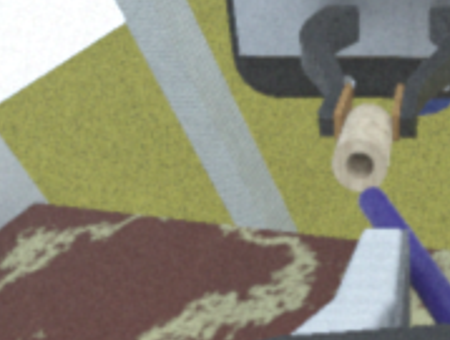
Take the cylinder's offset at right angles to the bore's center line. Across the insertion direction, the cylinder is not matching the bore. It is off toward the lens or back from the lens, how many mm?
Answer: Back from the lens, 2.6 mm.
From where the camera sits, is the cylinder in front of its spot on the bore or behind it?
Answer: behind
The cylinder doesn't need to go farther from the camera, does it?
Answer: No, it doesn't.
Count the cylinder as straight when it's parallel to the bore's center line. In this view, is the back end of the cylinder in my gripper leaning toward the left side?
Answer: No
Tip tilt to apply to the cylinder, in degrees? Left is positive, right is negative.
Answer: -19°
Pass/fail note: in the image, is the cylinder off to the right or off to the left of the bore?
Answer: Off to the right
